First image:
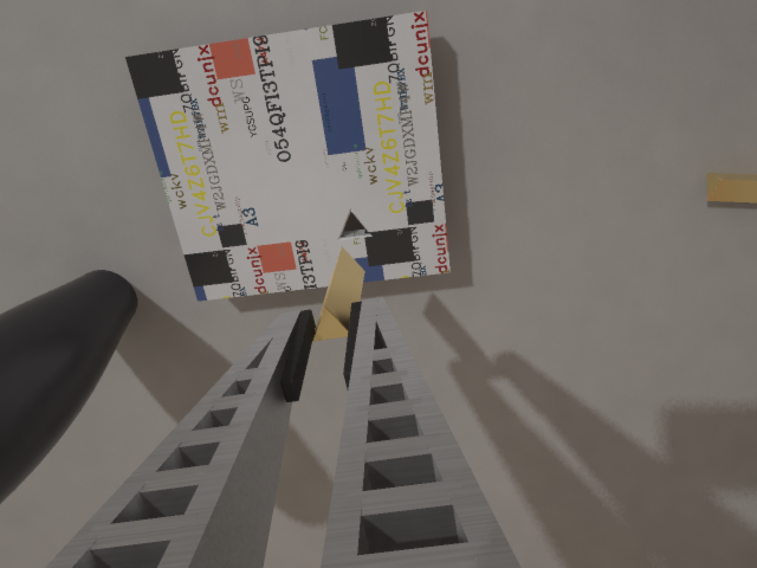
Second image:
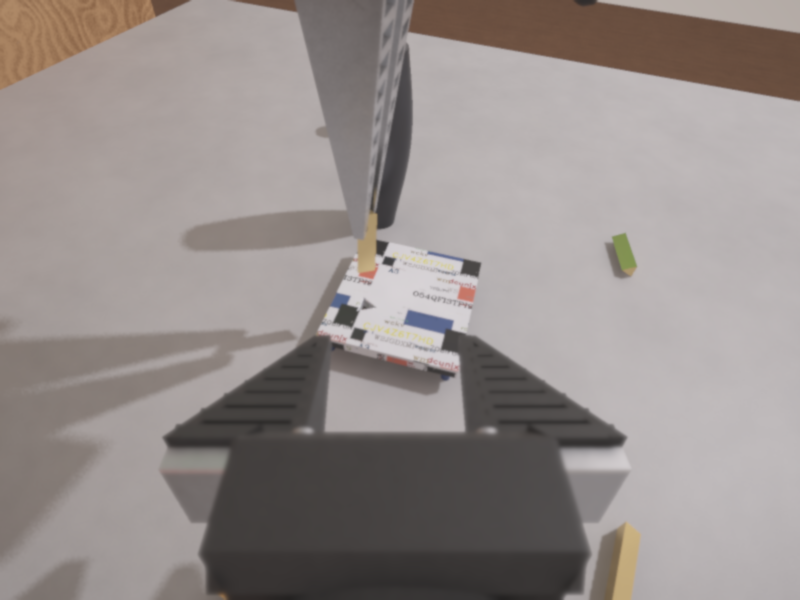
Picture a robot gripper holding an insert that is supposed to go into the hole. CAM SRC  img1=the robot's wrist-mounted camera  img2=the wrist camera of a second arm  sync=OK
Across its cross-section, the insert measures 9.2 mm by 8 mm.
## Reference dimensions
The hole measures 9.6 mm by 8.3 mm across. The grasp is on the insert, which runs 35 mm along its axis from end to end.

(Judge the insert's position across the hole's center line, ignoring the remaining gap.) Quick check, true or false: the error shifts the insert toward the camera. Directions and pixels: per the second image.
False
